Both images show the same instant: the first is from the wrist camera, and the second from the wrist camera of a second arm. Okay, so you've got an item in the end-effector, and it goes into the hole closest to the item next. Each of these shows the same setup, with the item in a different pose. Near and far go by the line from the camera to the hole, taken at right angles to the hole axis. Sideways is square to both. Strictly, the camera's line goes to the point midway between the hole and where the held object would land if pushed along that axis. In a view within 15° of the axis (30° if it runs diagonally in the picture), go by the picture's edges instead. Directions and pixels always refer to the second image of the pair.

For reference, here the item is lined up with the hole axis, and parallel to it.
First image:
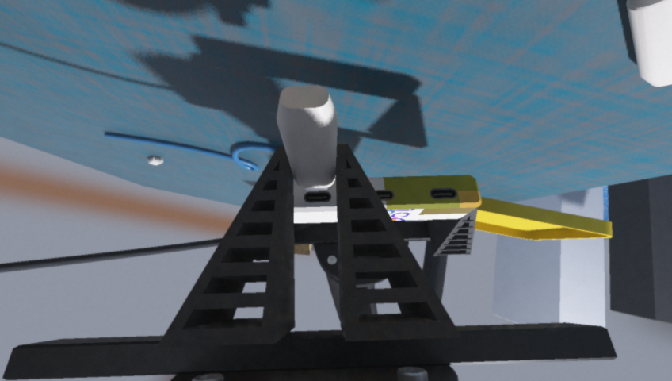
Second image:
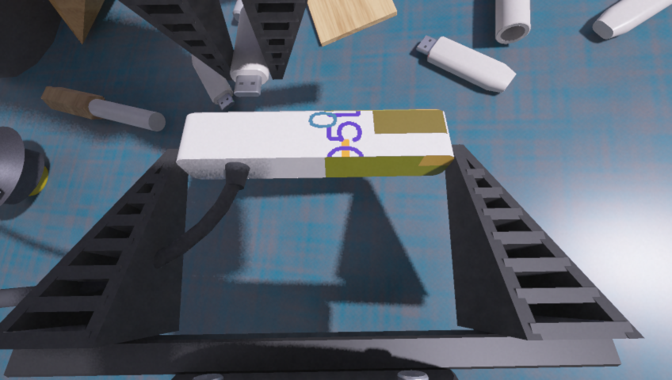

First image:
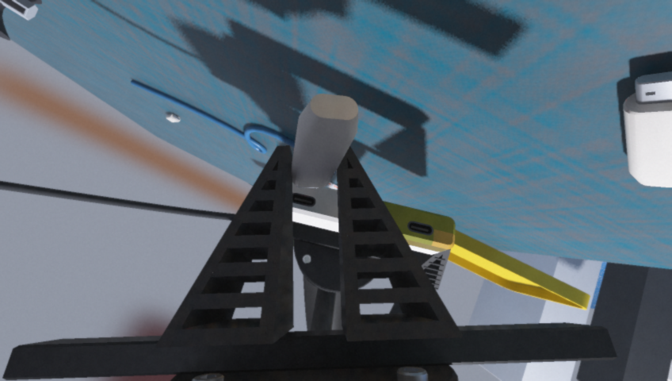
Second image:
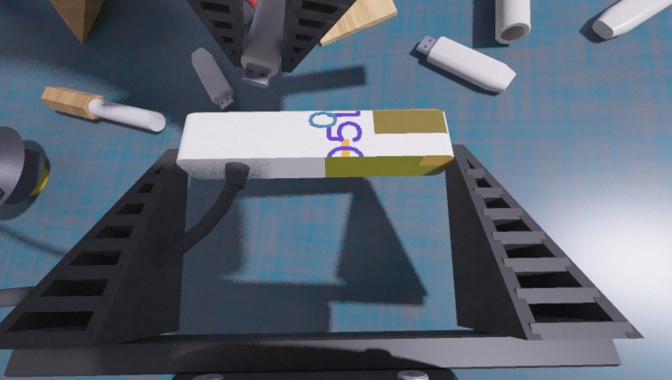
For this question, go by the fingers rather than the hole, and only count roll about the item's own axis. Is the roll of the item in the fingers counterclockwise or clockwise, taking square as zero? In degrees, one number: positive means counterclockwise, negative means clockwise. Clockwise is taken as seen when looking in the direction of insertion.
0

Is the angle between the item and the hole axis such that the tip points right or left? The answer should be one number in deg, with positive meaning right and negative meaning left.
-6

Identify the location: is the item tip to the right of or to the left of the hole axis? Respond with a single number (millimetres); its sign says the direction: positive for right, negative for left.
1.9

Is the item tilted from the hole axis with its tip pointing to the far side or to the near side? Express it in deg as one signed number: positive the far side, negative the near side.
3
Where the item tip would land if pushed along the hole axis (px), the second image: [250, 121]
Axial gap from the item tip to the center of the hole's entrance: 14.9 mm

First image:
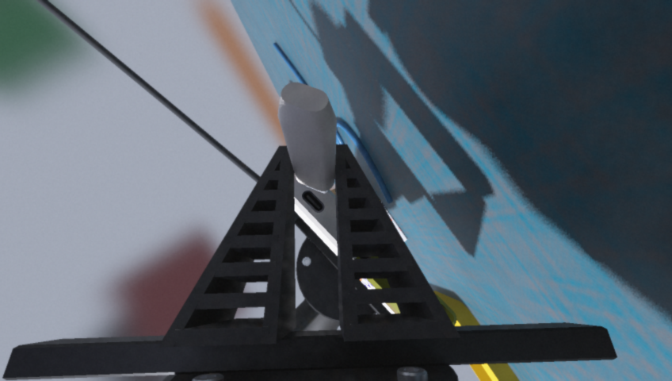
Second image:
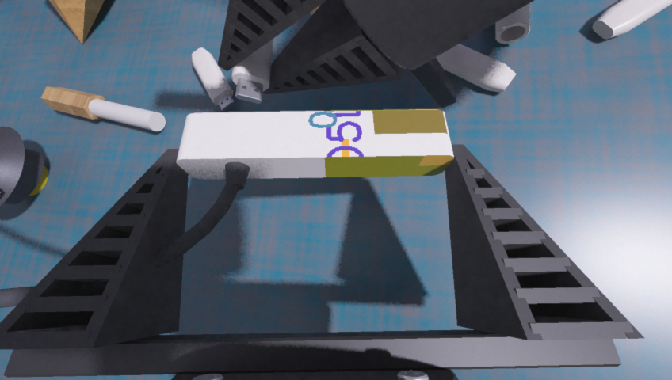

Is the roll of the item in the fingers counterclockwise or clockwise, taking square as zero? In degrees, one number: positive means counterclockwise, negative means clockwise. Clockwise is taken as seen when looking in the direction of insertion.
-25

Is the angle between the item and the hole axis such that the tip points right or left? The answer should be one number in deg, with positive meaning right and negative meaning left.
0

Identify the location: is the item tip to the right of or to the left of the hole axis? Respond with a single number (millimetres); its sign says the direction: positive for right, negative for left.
0.7

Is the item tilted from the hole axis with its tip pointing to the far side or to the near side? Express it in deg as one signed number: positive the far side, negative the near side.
0
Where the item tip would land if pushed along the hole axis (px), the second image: [245, 124]
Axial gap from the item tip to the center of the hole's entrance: 9.8 mm

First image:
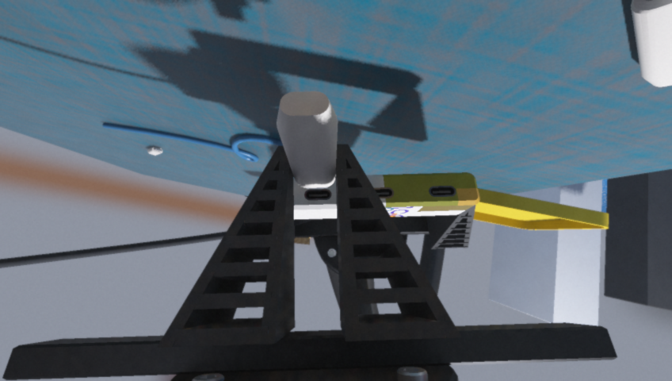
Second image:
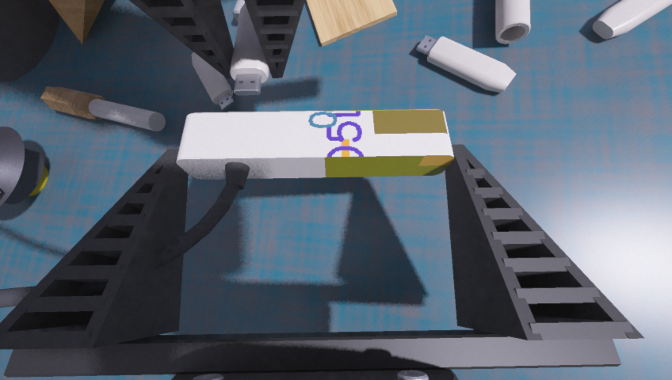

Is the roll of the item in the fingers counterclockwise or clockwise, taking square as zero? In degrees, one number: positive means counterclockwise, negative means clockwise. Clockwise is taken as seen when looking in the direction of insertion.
0

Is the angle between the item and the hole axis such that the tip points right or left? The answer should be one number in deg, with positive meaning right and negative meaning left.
0

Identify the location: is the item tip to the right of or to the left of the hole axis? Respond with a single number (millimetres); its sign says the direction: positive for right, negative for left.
-0.1

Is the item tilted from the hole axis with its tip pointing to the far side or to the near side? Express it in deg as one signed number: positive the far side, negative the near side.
0
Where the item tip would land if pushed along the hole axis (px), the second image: [243, 119]
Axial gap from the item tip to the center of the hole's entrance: 10.3 mm

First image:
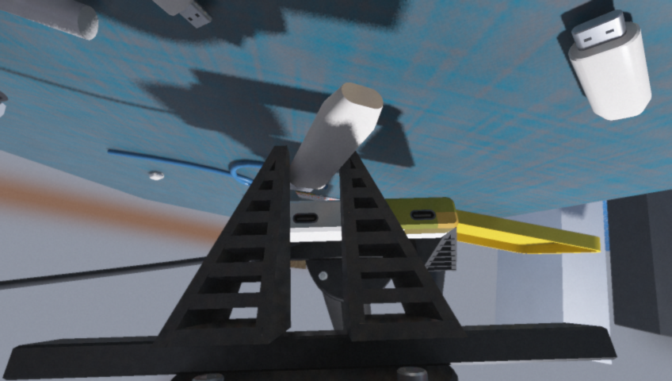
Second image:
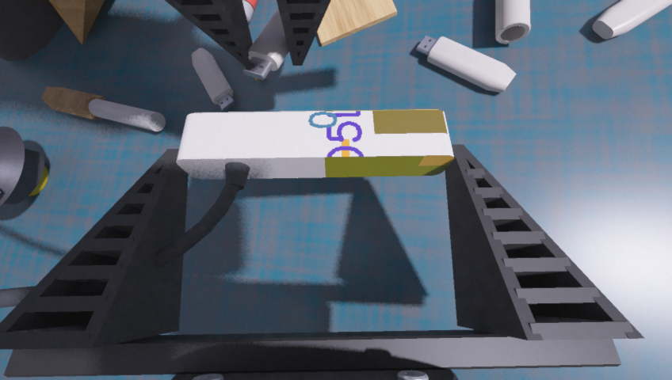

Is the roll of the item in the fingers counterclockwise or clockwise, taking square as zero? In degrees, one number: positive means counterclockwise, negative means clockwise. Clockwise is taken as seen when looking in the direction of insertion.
0

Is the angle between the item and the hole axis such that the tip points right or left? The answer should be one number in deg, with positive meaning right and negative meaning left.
-21

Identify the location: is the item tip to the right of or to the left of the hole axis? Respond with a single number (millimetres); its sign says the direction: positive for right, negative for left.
1.2
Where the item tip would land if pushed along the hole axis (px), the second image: [247, 126]
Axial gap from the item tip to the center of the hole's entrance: 21.1 mm

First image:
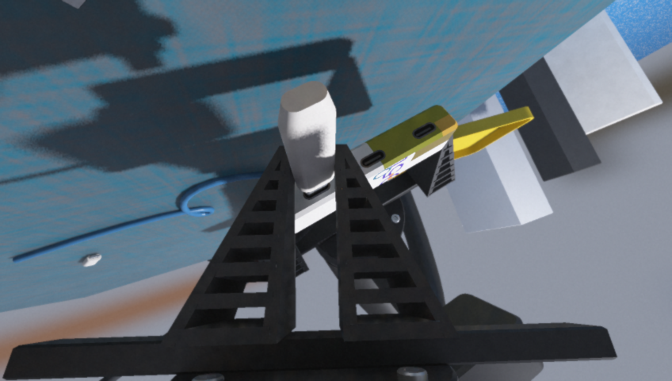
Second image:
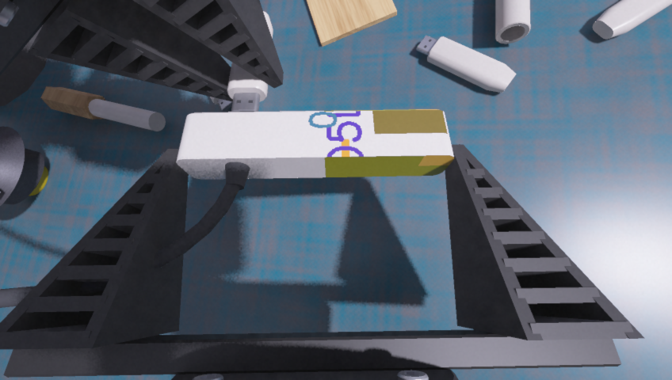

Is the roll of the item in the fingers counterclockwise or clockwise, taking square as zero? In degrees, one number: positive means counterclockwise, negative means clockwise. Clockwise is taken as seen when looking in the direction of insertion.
29

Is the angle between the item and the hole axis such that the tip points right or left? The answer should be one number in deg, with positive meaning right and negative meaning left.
0

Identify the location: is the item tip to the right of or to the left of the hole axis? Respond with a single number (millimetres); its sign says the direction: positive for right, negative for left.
0.0

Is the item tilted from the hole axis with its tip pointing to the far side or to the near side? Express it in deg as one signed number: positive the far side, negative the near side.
0
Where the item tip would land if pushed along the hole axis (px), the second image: [243, 120]
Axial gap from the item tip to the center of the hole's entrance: 2.6 mm
